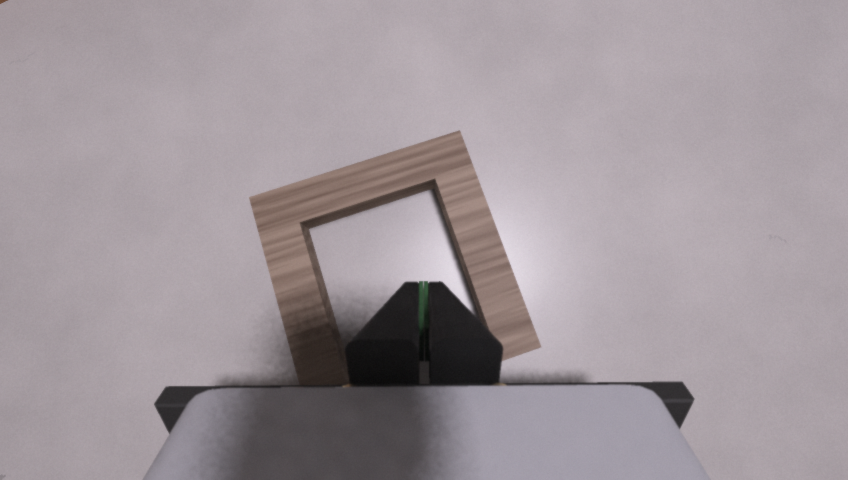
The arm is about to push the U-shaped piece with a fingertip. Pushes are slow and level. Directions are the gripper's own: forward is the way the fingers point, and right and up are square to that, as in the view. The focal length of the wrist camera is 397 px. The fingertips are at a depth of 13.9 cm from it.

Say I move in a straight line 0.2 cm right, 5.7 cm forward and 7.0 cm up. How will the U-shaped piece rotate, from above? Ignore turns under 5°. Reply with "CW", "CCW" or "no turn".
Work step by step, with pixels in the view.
The push goes from (423, 296) to (426, 62).
In the view, it goes mostly up.
The center of mass is at (385, 250).
The push's line passes right of the center of mass.
Pushing up, right of the center of mass, turns it counterclockwise.
Answer: CCW

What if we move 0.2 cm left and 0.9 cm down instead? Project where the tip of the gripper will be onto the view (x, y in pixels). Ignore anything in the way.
(419, 317)

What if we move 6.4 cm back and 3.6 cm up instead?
(424, 363)

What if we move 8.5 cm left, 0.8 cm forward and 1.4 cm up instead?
(178, 252)
